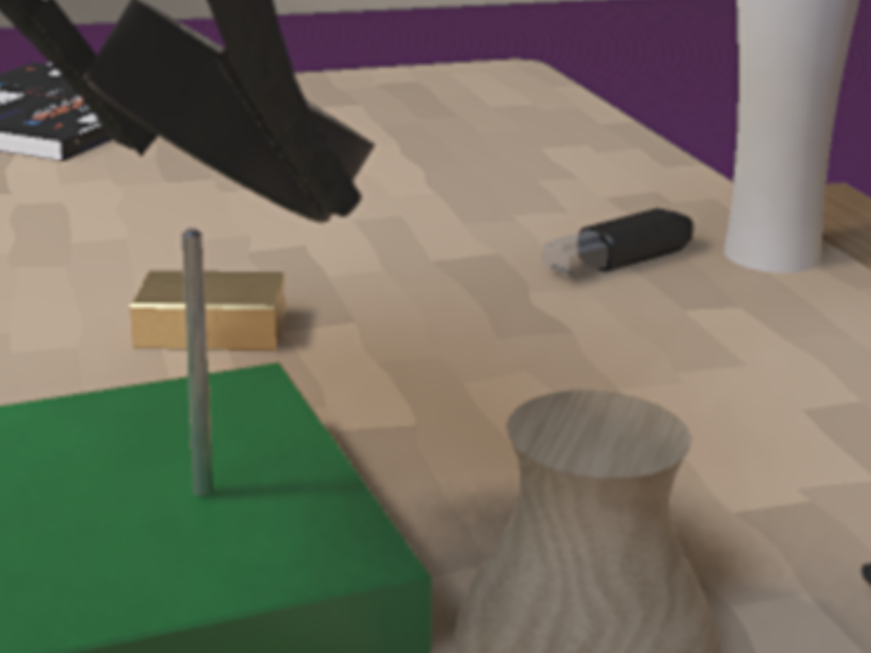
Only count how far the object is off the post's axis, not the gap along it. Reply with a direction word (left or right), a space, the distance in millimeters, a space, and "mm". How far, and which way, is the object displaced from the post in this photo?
right 3.1 mm

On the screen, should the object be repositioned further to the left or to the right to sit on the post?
It should be repositioned further to the left.

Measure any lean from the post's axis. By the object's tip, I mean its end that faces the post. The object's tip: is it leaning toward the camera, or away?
toward

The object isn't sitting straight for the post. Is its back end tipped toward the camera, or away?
Away

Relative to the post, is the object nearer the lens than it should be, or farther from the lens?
Nearer

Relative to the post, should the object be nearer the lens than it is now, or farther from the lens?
Farther

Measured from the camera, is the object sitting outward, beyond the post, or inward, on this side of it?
Inward

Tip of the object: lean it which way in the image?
Right

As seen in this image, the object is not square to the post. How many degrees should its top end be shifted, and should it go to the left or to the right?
33 degrees, to the left
